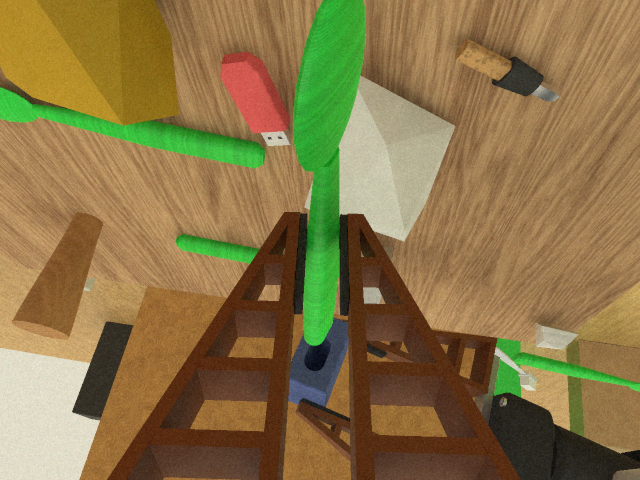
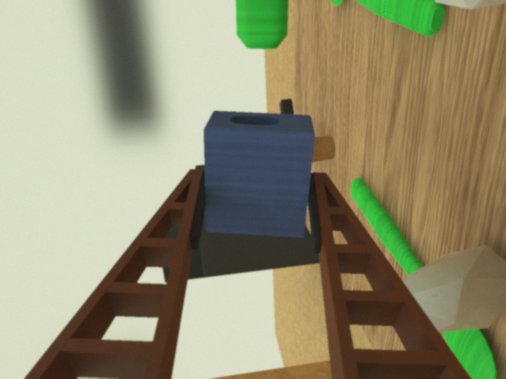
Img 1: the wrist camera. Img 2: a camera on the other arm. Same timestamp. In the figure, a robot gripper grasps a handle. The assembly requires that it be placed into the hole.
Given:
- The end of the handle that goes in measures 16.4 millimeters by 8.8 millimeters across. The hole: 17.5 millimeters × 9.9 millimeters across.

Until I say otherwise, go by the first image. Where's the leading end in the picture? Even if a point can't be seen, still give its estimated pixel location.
[318, 331]
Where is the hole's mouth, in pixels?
[317, 353]
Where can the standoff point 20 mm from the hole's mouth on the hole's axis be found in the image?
[318, 338]
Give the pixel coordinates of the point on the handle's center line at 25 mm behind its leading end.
[319, 309]
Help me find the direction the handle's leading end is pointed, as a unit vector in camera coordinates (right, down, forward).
[-0.01, 0.49, 0.87]
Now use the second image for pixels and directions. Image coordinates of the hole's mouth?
[254, 120]
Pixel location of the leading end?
[261, 47]
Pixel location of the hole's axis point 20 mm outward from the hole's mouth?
[256, 61]
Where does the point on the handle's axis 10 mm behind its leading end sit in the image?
[261, 14]
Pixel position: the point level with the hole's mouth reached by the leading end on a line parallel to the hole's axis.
[258, 119]
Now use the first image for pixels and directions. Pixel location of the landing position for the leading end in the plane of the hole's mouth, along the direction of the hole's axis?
[316, 350]
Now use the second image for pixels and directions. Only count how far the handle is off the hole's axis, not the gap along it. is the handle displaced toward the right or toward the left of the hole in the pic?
toward the right
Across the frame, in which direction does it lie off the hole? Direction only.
right
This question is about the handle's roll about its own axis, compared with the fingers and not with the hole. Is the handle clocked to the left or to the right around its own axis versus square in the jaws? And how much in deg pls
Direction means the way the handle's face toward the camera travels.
26 degrees left
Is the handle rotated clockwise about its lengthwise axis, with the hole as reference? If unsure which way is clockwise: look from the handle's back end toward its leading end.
yes
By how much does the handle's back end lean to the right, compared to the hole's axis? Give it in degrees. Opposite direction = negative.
-2
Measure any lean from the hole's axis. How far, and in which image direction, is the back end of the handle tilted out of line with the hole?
2° to the left
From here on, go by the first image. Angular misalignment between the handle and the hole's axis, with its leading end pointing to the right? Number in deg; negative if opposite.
1
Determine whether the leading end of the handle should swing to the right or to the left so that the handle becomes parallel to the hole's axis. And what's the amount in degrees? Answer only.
1 degree left
